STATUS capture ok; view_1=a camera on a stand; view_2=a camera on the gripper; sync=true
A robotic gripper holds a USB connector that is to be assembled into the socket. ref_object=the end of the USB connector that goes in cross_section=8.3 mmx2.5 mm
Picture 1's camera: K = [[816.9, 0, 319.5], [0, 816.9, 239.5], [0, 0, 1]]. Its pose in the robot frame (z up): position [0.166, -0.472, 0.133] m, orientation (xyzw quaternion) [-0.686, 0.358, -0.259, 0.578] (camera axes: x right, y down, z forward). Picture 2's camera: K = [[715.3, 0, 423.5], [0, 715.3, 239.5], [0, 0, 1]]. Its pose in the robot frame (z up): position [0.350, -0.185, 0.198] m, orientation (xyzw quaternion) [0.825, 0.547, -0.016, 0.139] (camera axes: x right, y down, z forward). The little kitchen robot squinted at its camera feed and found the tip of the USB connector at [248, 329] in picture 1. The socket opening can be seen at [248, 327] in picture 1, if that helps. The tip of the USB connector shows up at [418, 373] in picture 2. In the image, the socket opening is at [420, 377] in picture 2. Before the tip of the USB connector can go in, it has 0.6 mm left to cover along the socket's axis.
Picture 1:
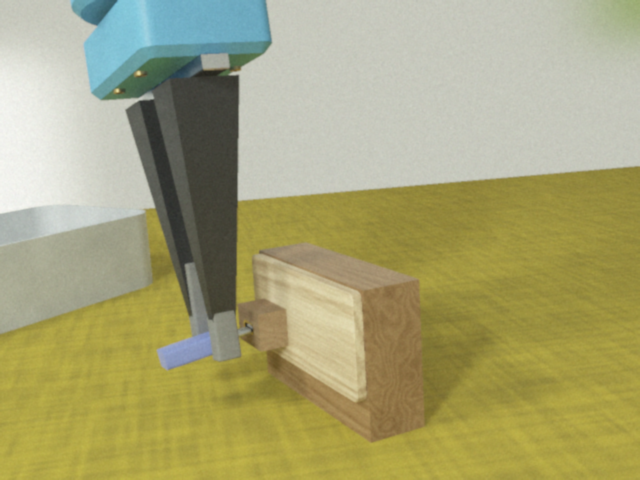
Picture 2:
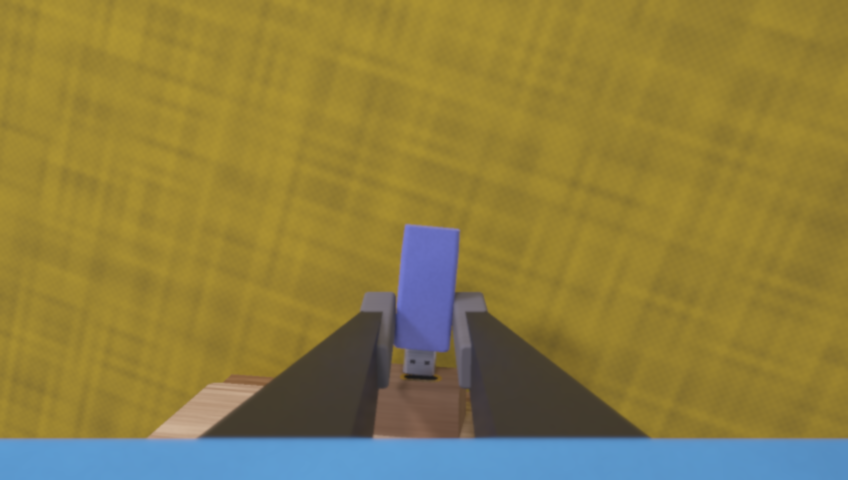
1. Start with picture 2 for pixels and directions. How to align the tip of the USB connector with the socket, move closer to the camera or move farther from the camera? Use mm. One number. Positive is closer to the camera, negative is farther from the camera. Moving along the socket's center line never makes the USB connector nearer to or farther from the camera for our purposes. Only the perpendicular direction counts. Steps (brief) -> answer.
Picture 2: tip at [418, 373], socket at [420, 377]
Picture 1: tip at [248, 329], socket at [248, 327]
Let g be the gap along the axis, d the offset away from picture 2's camera, and s the offset to the right in picture 2
s ≈ -0.5 mm
In picture 2 it looks 0.9 mm out along the axis: 0.92 g + 0.4 d = 0.9
In picture 1 it looks 1.1 mm across the axis (down is positive): 0.99 d - 0.14 s = 1.1
Solving: g = 0.5 mm, d = 1.0 mm
So: 1.0
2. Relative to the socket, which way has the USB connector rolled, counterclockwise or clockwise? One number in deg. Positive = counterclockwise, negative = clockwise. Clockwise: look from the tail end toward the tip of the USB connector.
10
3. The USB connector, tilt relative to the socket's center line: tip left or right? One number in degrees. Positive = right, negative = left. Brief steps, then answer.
Tip at [418, 373]
30 mm back along its center line: [429, 257]
If it were straight, that would be at [418, 259]
The difference has a component of 11.2 px right
At about 4.02 px/mm, that's 11.2 / 4.02 = 2.8 mm
Its tail end leans asin(2.8 / 30) = 5° that way, so its tip points left
So: -5
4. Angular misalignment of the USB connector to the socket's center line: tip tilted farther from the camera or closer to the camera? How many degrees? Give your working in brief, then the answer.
If it were straight, the USB connector would be seen about 67° from end-on
It's seen about 75° from end-on
Its tail end leans 75 - 67 = 8° farther from the camera, so its tip points closer to the camera
So: 8° closer
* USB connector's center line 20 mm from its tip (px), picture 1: [203, 345]
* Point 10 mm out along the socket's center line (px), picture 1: [226, 331]
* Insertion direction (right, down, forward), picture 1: [0.88, -0.14, 0.46]
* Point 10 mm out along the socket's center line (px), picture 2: [420, 340]
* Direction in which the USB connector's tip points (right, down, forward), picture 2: [-0.09, 0.99, 0.08]
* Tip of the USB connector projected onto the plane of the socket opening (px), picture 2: [418, 375]
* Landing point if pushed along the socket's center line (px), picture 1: [249, 329]
